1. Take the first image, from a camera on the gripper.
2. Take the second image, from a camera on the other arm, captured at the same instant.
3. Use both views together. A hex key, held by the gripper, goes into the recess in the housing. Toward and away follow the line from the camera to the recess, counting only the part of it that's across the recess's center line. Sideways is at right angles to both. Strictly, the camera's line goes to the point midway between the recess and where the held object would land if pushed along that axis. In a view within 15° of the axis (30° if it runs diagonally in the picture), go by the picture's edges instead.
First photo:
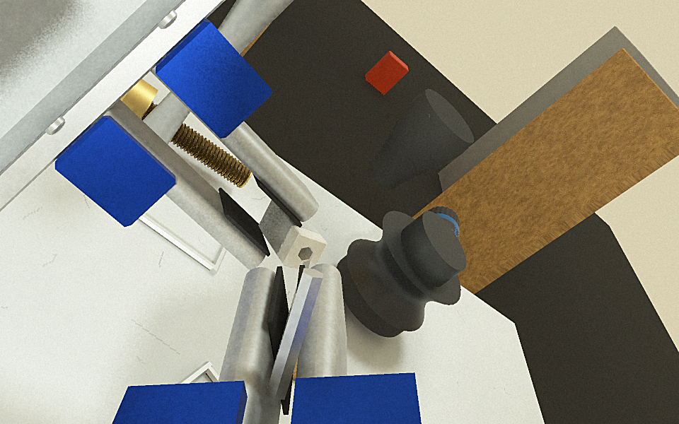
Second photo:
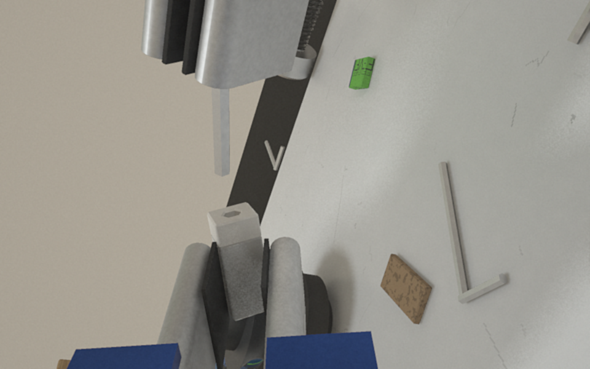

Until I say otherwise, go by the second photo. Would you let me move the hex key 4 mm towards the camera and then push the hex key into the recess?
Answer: No. That move goes the wrong way. Tilt the hex key's rear end 7° left and 26° away from the camera, pivoting on its tip. Turn it 11° clockwise, as seen from its rear end. Shift the hex key 4 mm away from the camera. Then slide it straight in.
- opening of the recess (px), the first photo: x=305, y=254
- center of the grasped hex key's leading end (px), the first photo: x=308, y=266
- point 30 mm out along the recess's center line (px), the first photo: x=352, y=317
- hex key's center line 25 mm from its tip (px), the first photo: x=297, y=308
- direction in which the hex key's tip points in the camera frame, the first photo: [0.03, -0.25, 0.97]
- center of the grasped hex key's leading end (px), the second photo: x=222, y=171
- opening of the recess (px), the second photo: x=231, y=212
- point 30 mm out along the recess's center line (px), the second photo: x=206, y=75
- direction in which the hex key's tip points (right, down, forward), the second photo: [-0.08, 0.71, 0.70]
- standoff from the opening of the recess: 11 mm
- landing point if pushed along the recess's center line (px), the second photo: x=231, y=221
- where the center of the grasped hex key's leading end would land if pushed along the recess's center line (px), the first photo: x=293, y=245
